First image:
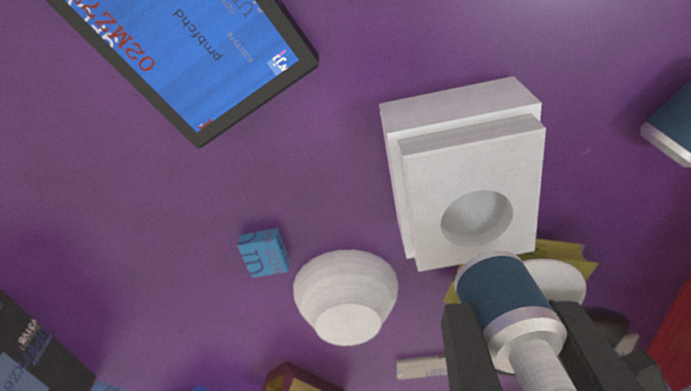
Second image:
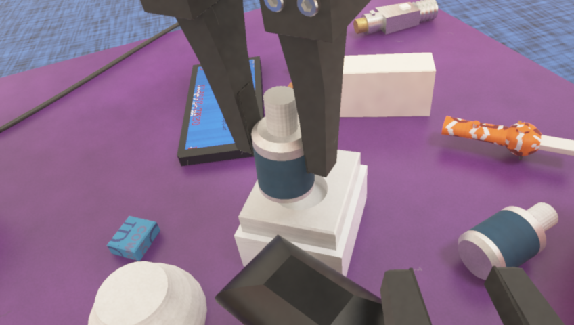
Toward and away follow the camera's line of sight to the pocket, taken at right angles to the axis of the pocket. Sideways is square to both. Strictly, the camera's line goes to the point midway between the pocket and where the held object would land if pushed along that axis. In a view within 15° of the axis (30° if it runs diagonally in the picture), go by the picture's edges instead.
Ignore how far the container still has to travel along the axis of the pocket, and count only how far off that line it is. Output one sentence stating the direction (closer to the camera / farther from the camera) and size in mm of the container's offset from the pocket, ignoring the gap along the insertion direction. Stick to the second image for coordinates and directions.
The container is 9.0 mm closer to the camera.
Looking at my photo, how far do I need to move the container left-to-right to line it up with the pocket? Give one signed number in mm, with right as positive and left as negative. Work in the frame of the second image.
+4.9 mm
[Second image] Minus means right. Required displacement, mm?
-4.9 mm
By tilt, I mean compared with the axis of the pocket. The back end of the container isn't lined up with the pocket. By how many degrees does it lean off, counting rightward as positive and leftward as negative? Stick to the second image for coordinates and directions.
+3°
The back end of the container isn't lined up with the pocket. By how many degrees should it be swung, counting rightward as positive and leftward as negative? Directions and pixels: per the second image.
-3°
